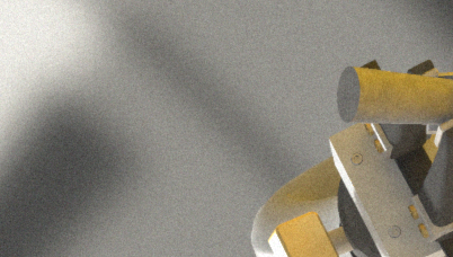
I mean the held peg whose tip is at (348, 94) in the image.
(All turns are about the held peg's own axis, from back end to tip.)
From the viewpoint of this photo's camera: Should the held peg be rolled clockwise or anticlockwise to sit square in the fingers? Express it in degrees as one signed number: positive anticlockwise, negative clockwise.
32
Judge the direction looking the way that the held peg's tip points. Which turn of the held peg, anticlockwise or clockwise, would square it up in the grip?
clockwise
